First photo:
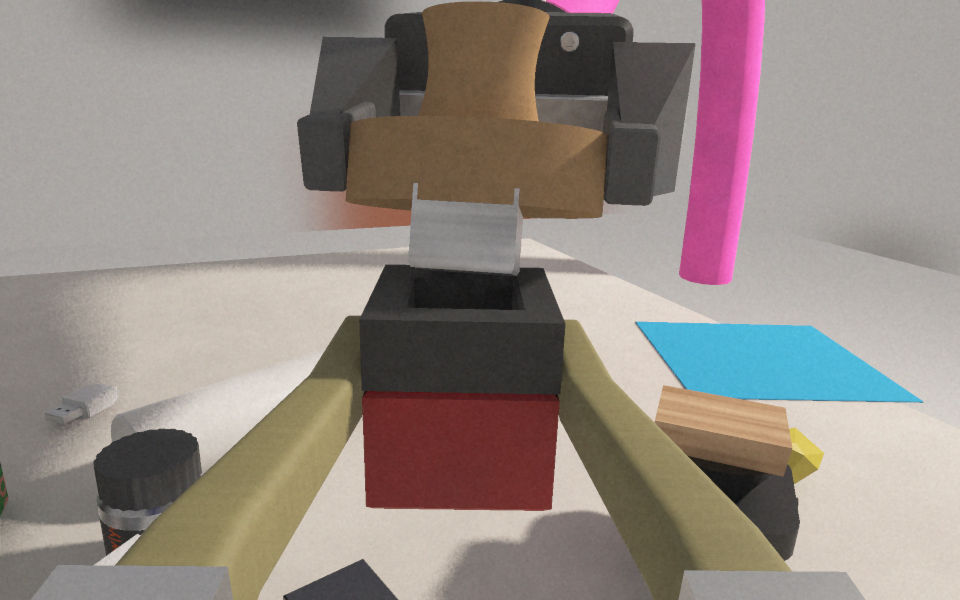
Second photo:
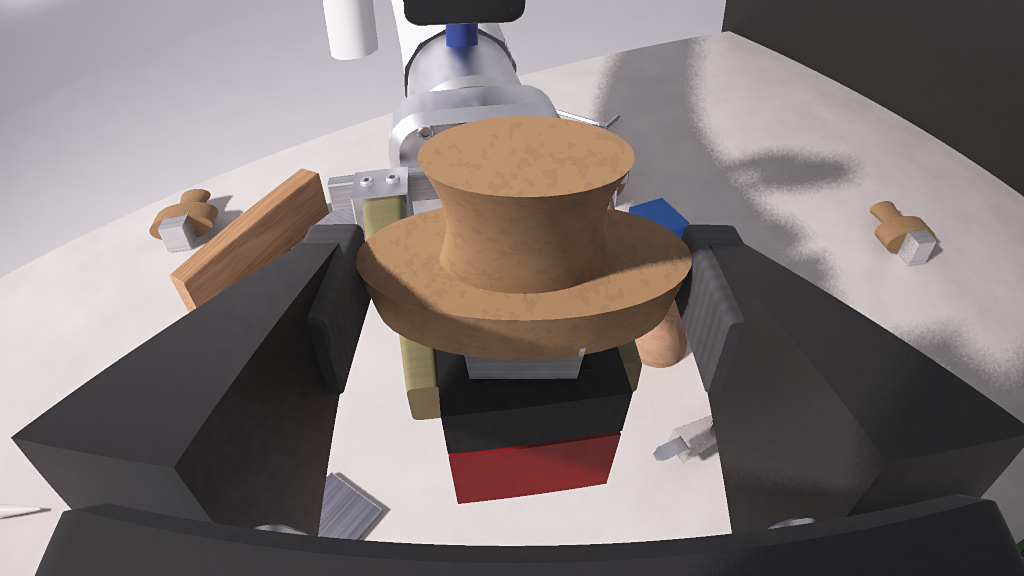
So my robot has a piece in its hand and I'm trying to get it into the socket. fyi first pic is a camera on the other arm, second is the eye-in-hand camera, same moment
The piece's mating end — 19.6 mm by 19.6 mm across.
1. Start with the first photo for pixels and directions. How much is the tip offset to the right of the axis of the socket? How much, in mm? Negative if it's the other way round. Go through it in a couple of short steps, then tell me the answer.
Tip at (467, 271), socket at (463, 290)
Gap along the axis ≈ 3.0 mm
Pushed straight in, it lands at (466, 286)
Its miss has a component of 3.0 px to the right
Scale that way ≈ 5.04 px/mm
Offset = 3.0 / 5.04 = 0.6 mm
So: 0.6
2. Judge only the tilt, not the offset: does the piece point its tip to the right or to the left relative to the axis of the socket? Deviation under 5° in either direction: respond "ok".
ok
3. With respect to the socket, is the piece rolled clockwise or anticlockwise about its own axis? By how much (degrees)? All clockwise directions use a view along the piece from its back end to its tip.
Clockwise, 8°
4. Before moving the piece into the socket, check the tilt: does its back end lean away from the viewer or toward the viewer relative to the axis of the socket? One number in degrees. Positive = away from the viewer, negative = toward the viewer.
17
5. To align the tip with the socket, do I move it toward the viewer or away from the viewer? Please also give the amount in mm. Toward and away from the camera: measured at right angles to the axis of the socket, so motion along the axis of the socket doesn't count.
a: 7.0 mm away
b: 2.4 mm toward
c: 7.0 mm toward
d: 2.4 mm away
b
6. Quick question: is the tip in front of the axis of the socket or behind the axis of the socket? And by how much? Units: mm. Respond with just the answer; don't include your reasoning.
Behind, 2.4 mm
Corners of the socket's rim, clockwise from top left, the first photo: (415, 274), (513, 276), (520, 308), (405, 306)
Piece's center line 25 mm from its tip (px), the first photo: (476, 145)
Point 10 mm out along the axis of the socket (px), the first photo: (464, 240)
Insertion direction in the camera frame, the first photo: [-0.03, 0.95, 0.32]
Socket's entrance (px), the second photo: (523, 332)
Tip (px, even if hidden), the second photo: (522, 332)
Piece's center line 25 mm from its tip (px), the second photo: (524, 266)
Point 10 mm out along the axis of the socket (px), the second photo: (524, 297)
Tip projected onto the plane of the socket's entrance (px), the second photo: (522, 342)
